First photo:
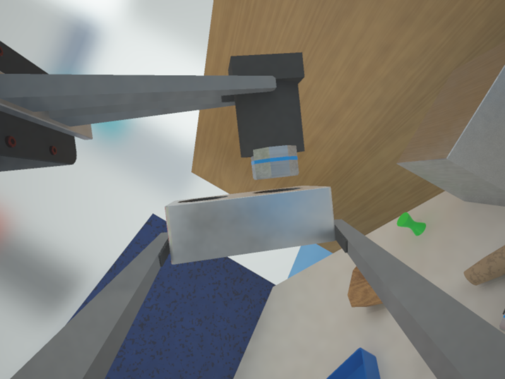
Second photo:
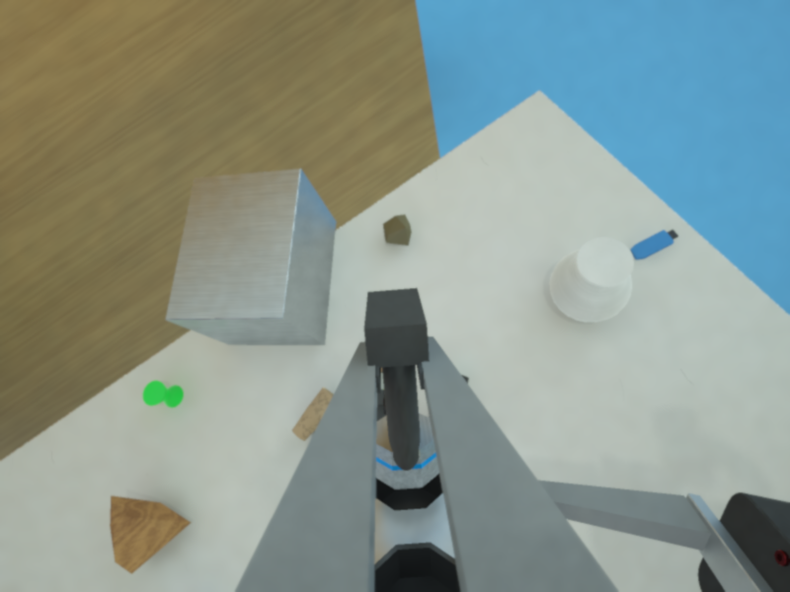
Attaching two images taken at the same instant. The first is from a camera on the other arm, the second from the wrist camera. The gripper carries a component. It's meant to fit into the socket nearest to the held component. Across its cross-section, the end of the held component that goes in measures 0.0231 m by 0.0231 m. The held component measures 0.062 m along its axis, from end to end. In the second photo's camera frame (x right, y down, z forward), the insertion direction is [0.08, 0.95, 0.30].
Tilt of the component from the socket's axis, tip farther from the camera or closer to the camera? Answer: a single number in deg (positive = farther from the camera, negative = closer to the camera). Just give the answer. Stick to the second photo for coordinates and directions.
0
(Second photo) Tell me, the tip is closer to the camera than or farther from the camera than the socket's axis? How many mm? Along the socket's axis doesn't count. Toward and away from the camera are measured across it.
0.0 mm
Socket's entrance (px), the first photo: (277, 190)
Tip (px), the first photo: (275, 177)
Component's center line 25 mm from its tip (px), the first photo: (270, 131)
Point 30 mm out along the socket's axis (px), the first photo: (271, 134)
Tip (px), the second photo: (406, 467)
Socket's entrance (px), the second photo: (408, 483)
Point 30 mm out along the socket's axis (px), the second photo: (402, 411)
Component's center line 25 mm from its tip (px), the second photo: (401, 406)
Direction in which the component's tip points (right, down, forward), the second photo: [0.08, 0.95, 0.30]
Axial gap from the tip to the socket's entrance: 7.0 mm
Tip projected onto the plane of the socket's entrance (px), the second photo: (408, 483)
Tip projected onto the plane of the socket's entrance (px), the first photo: (277, 190)
